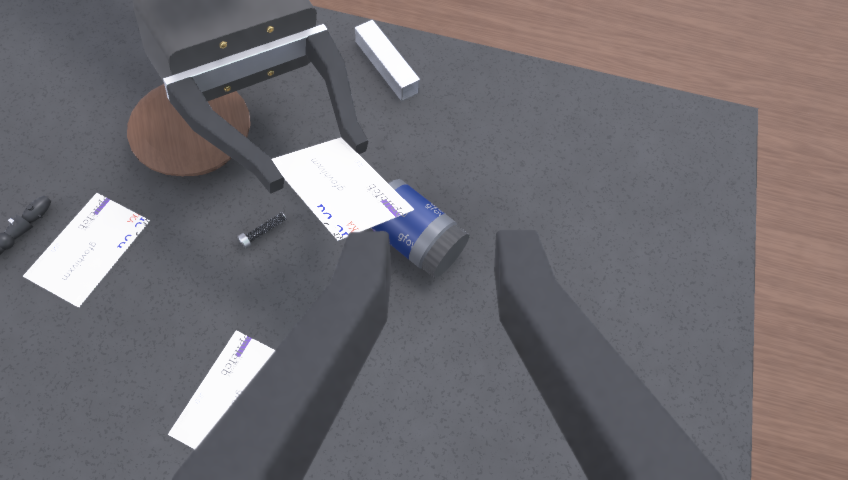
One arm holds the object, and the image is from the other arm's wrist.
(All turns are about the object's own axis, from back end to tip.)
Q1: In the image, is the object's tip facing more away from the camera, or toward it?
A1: Toward
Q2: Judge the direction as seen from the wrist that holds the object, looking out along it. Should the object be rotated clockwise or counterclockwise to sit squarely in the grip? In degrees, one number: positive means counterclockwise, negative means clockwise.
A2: -6.9
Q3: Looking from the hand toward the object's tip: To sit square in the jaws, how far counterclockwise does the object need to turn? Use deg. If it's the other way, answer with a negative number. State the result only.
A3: -6.9
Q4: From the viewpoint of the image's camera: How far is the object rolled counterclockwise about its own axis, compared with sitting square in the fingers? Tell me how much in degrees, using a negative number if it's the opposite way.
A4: -6.9
